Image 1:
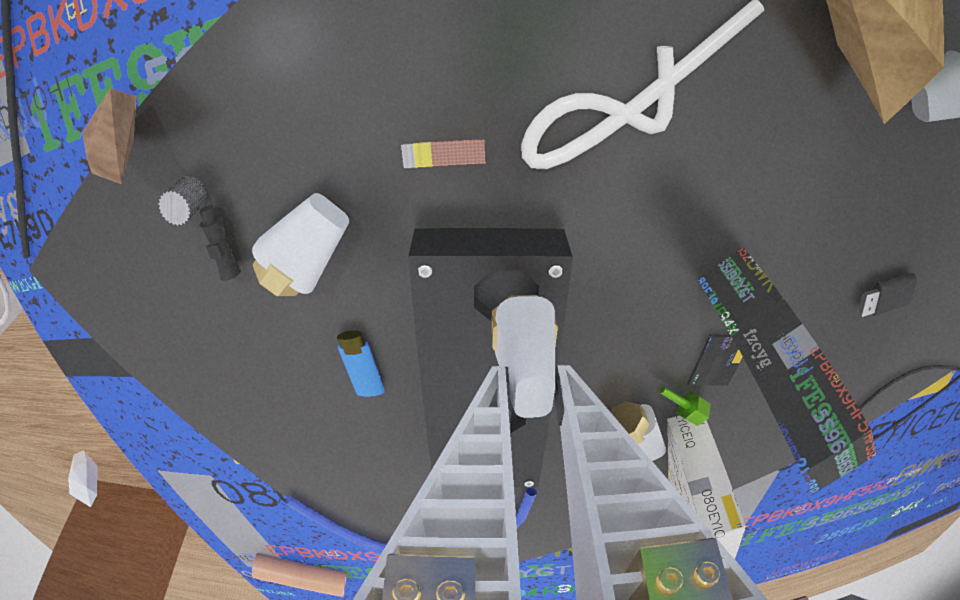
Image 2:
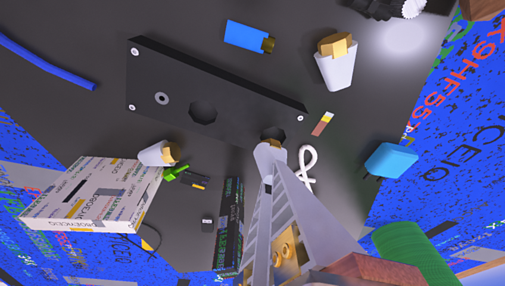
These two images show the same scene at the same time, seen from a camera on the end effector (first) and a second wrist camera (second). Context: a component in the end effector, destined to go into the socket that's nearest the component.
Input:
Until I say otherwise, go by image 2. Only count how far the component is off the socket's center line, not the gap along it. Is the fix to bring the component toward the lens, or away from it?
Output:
Toward the lens, 3 mm.

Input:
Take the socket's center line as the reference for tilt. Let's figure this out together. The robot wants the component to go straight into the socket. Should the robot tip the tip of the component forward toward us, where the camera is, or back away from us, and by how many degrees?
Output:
Back away from us, 2 degrees.

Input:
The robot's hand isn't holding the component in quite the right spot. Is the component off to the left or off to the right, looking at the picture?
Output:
It's off to the left.

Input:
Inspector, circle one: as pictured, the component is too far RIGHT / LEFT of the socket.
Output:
Left
